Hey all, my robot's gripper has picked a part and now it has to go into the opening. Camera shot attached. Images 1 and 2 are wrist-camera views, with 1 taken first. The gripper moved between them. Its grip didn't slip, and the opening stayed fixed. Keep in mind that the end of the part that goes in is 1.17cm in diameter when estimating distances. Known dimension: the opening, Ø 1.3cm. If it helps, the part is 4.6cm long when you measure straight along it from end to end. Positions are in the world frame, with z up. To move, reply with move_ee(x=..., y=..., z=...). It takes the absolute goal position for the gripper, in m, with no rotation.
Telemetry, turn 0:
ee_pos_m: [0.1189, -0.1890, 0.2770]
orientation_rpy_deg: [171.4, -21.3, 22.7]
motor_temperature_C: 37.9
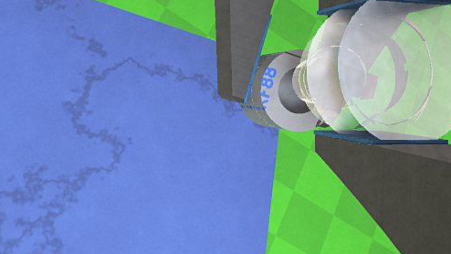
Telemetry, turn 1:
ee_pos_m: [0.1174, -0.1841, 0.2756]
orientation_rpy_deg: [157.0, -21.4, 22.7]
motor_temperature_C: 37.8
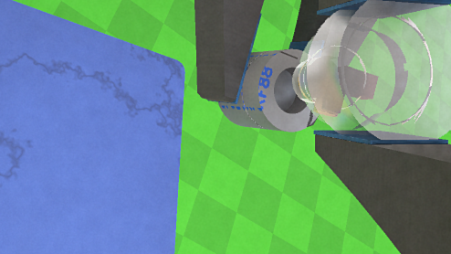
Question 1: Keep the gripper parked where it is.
move_ee(x=0.1174, y=-0.1841, z=0.2756)
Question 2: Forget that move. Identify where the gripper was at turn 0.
[0.1189, -0.1890, 0.2770]
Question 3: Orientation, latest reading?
[157.0, -21.4, 22.7]
